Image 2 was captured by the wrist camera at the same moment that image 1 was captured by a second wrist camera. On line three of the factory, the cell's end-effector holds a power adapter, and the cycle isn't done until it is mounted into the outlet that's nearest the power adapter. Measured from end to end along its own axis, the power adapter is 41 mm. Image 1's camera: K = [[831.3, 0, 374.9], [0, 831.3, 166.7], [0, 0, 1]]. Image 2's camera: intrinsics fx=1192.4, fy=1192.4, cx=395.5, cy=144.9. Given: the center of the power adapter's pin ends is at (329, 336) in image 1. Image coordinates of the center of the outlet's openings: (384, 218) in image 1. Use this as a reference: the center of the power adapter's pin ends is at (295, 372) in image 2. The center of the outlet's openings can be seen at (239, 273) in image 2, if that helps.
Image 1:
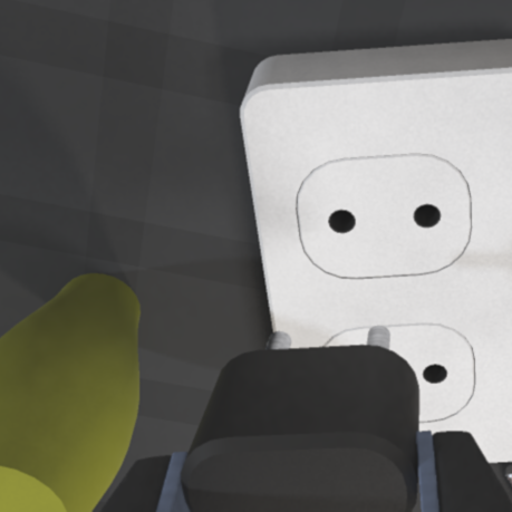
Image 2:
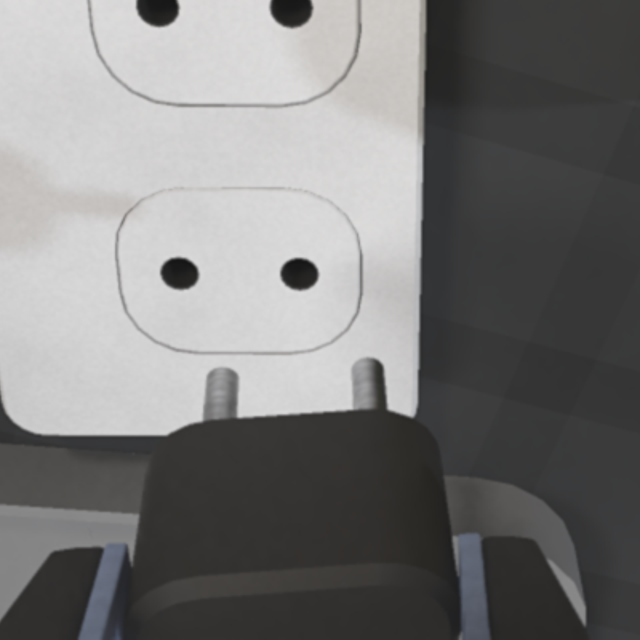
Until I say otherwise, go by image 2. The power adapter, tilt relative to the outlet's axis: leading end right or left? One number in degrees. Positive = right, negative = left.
-5
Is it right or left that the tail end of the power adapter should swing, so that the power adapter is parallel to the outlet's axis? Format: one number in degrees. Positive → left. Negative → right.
5
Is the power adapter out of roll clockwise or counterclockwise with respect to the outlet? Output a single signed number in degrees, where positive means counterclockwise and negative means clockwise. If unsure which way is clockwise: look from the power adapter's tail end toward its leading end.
2
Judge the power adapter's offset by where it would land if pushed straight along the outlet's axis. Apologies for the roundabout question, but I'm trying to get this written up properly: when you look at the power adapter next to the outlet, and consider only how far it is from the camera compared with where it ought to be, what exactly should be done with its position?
Move it farther from the camera
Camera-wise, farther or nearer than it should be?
Nearer
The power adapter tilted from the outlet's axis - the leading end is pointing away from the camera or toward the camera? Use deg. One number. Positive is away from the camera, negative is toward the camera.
-4
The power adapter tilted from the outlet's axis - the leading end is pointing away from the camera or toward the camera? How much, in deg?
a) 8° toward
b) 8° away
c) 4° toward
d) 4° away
c
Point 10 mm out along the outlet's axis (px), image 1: (385, 242)
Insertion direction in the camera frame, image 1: [-0.01, -0.44, 0.90]
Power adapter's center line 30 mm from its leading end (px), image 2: (295, 556)
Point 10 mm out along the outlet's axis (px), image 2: (232, 309)
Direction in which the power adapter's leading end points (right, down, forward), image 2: [-0.07, -0.51, 0.86]
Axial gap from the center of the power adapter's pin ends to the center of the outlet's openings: 33.4 mm
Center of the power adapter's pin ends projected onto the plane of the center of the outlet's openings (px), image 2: (310, 242)
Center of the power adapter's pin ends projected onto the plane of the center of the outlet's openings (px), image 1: (336, 244)
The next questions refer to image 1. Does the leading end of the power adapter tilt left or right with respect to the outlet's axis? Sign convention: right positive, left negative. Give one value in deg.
4
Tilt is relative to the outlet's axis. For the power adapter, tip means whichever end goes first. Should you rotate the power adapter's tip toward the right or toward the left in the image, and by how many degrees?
Toward the left, 4°
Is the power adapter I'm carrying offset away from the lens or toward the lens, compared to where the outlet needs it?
It's offset away from the lens.
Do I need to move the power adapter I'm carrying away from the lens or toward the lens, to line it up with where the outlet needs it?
I need to move it toward the lens.
